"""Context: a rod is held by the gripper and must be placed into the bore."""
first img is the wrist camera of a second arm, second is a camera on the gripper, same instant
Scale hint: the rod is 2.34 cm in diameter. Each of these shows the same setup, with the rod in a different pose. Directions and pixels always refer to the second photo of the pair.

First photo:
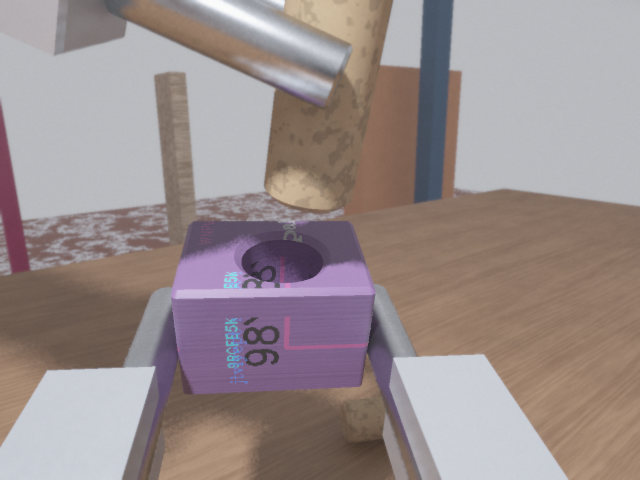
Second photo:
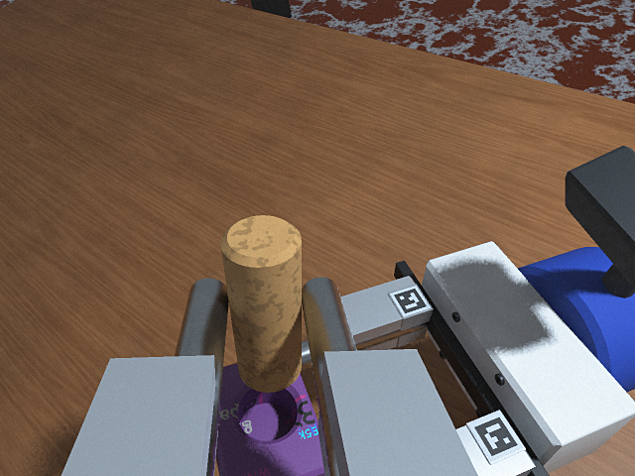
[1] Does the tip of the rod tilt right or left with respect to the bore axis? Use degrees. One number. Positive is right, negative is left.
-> 4

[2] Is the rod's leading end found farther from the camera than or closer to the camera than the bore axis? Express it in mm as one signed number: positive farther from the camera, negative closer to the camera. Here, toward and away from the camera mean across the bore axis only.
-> 6

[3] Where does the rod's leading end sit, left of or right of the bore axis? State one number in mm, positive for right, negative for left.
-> 0

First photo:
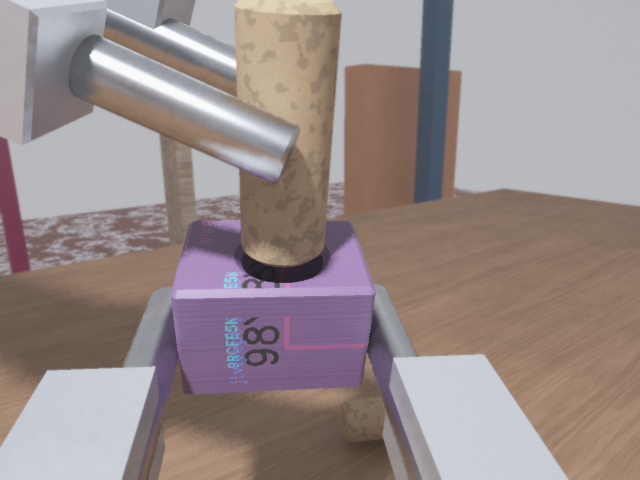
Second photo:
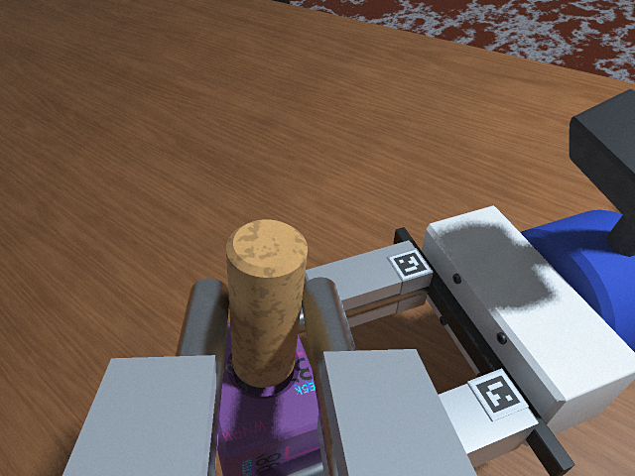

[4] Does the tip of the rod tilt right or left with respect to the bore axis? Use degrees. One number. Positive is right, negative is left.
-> 0

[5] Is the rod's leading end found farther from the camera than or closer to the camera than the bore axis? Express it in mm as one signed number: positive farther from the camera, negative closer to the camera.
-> 0

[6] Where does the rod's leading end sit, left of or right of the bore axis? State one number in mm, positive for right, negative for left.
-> 0

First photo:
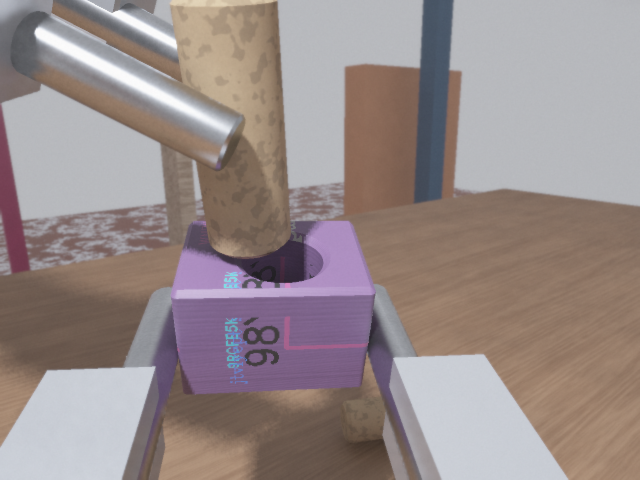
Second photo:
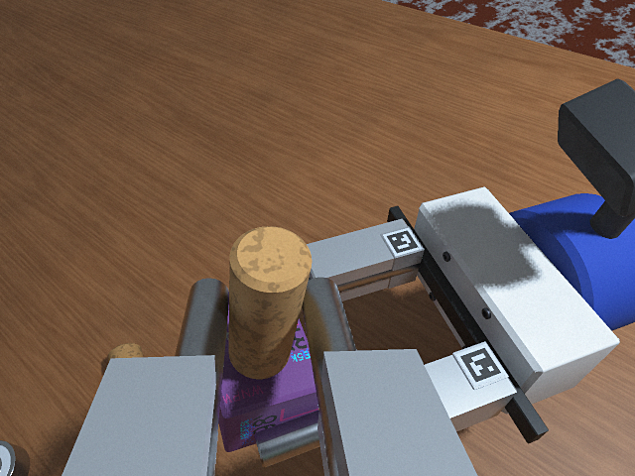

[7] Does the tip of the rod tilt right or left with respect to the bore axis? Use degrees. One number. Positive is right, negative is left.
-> -2

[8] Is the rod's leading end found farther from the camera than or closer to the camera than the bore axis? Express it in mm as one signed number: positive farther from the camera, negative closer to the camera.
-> -10

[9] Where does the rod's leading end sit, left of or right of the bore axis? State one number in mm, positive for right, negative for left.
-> 0
